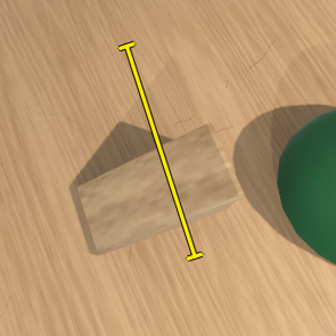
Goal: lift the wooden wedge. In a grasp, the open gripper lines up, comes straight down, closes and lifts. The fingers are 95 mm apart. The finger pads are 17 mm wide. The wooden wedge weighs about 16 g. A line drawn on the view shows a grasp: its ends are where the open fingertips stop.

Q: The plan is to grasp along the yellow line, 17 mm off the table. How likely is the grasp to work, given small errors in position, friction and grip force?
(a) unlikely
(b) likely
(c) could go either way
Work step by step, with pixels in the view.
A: Open fingertips: [126, 46] and [194, 256]
Way in: clear.
The fingers overlap it by 7 mm from their tips.
Width at the pads: 29 mm
Once gripped, the pads press on it head-on.
Weight: about 16 g
Center of mass: [170, 187], 1 mm horizontally from the middle of where it's gripped
The pads can hold that.
Answer: b
